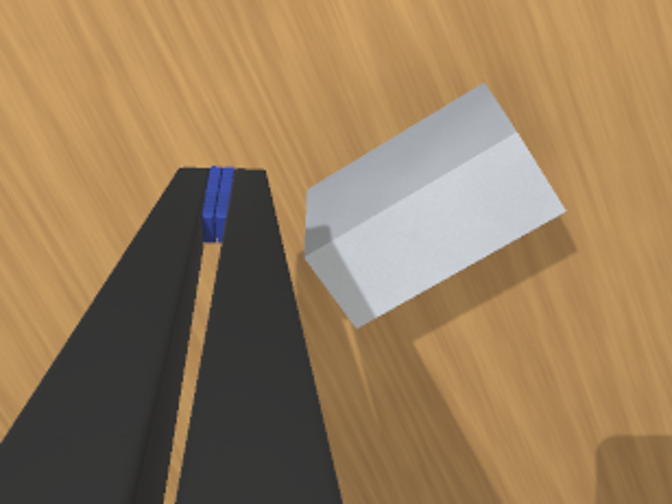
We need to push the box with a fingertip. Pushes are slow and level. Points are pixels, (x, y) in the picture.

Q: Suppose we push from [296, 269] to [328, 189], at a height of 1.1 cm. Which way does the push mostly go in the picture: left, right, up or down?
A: up

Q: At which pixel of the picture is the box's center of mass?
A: [423, 199]

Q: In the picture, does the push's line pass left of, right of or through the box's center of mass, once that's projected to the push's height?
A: Left of it

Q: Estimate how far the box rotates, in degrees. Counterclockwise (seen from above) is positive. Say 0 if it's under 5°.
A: -11
